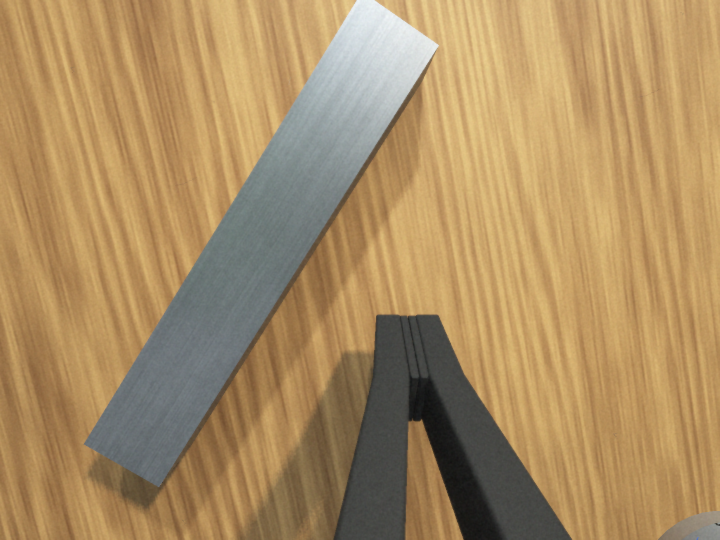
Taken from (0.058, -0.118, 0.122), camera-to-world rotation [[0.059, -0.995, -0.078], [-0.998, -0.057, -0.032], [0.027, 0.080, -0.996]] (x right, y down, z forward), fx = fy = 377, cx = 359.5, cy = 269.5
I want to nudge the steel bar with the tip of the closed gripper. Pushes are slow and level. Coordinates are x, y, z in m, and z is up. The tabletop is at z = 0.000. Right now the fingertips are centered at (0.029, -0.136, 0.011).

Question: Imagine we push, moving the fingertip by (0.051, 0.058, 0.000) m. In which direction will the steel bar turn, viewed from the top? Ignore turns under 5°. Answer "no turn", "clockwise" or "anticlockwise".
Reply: anticlockwise

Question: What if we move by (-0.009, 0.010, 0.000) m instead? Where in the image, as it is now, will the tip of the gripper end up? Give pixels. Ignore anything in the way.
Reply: (369, 366)

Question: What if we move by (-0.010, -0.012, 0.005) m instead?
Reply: (446, 378)

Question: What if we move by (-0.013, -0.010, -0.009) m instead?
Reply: (428, 369)
